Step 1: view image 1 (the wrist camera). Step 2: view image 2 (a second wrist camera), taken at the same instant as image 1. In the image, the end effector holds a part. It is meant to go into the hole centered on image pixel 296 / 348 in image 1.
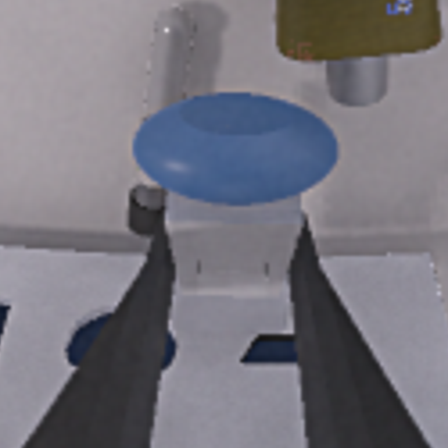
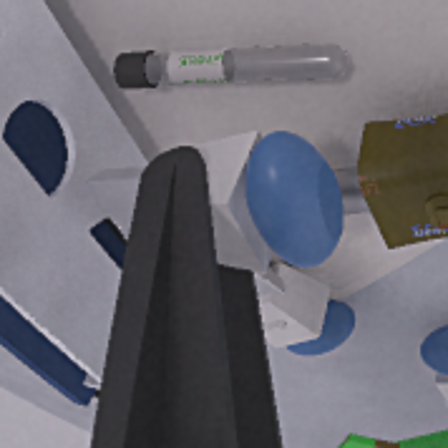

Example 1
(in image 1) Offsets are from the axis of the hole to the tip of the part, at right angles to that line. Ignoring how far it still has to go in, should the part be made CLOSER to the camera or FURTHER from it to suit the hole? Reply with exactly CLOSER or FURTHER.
CLOSER
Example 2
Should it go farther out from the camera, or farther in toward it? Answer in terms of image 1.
Farther in toward the camera, 3 mm.
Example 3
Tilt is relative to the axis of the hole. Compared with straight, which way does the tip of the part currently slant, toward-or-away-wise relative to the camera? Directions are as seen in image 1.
Away from the camera
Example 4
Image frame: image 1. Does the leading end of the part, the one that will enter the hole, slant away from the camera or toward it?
away
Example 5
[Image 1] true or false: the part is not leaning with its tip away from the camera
false
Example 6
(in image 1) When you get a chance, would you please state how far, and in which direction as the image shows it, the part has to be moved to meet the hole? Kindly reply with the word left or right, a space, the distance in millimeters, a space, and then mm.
right 18 mm
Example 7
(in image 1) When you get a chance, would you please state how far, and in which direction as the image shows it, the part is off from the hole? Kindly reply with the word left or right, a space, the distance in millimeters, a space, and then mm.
left 18 mm
